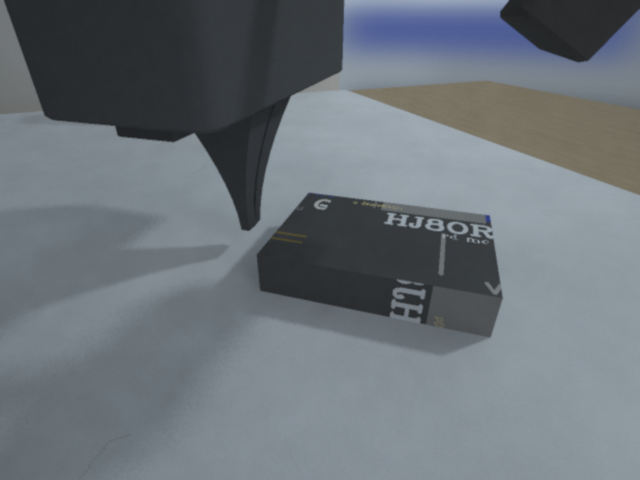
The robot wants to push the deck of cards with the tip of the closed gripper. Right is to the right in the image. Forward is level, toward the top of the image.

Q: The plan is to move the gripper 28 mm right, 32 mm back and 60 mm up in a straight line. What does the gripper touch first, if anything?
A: Nothing
